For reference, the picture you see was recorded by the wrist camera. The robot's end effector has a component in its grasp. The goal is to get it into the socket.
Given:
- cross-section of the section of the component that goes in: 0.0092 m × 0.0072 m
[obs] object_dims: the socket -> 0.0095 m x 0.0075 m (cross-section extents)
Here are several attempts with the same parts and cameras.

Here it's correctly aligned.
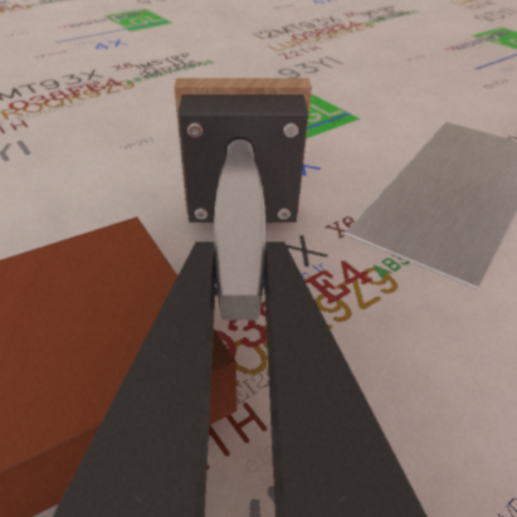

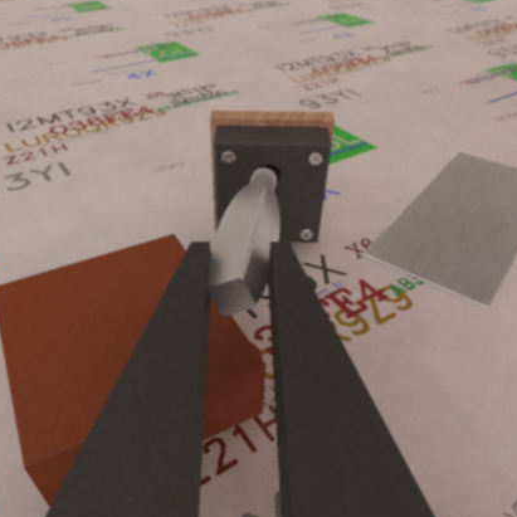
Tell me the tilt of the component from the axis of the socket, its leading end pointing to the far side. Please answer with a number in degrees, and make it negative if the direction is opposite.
9

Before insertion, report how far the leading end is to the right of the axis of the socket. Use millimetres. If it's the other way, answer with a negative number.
-2

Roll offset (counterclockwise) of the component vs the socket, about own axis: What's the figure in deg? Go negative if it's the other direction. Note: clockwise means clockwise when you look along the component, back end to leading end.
26

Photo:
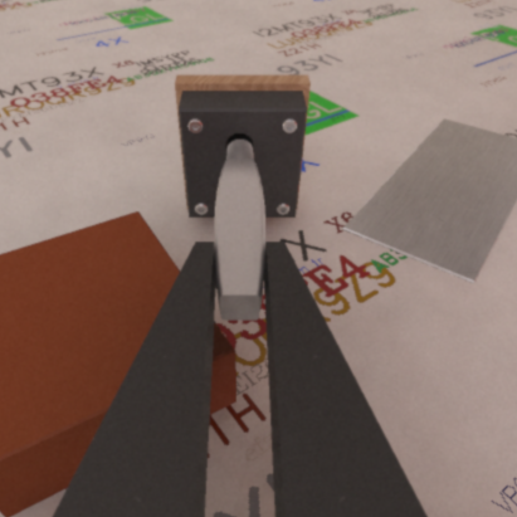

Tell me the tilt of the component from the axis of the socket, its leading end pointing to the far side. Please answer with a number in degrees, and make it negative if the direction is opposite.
0

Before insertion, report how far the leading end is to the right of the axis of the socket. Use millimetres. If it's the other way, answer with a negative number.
0

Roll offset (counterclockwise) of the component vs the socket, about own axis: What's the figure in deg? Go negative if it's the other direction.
0

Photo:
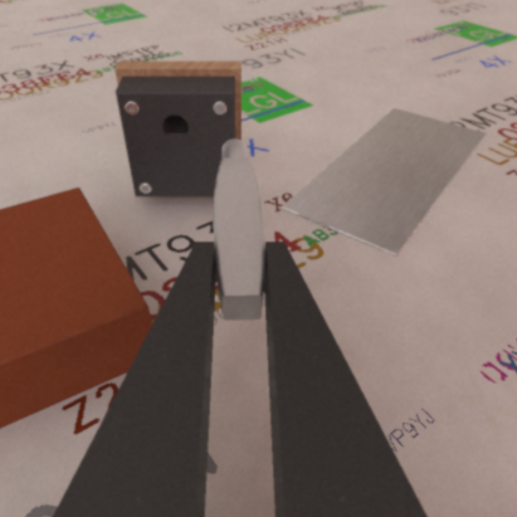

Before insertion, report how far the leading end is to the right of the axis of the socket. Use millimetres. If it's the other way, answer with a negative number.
22

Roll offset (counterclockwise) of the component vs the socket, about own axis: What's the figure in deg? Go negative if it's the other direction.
0

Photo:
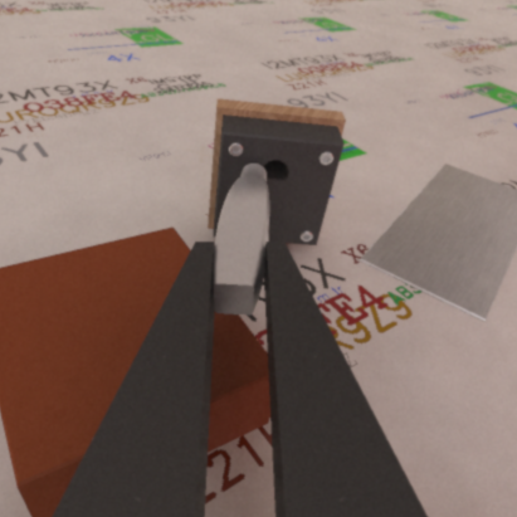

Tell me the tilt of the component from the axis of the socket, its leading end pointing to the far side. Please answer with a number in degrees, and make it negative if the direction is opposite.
7

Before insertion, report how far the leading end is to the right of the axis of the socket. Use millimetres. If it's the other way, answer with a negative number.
-8

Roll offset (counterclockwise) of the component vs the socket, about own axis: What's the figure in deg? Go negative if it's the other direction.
6

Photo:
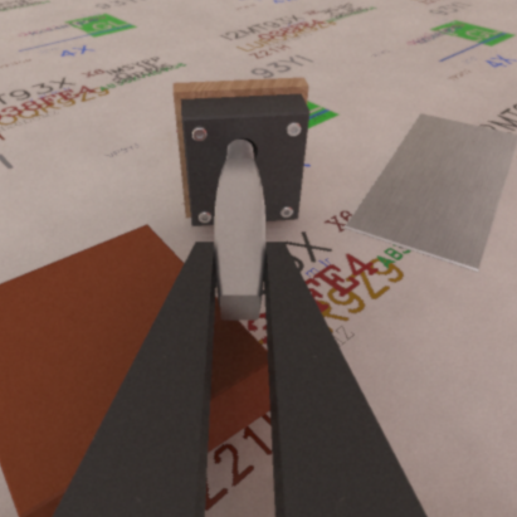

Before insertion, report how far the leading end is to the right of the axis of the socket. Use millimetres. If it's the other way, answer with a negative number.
-1

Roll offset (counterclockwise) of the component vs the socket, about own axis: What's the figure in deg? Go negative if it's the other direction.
0

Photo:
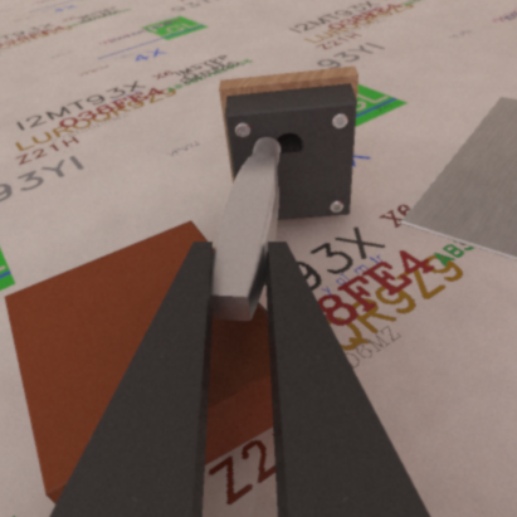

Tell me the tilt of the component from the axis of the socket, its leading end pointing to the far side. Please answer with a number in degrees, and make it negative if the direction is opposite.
0

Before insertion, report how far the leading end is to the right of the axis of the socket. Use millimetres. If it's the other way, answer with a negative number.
-7

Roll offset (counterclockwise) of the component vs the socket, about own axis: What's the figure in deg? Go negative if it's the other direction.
0

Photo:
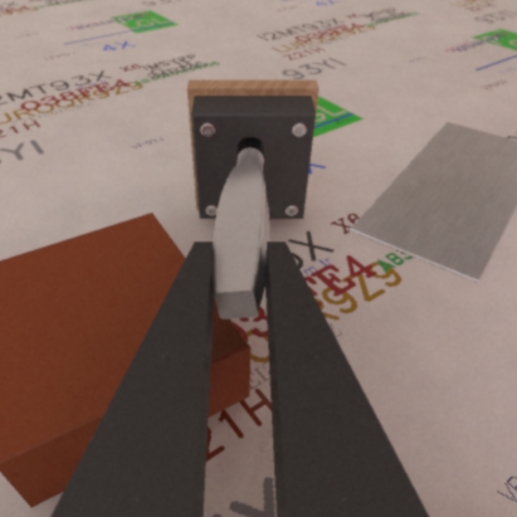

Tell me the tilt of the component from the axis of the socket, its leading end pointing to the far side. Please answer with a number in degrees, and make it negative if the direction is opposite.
3

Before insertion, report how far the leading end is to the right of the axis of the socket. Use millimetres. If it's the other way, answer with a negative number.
0

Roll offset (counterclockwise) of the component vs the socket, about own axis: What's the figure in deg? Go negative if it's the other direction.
9
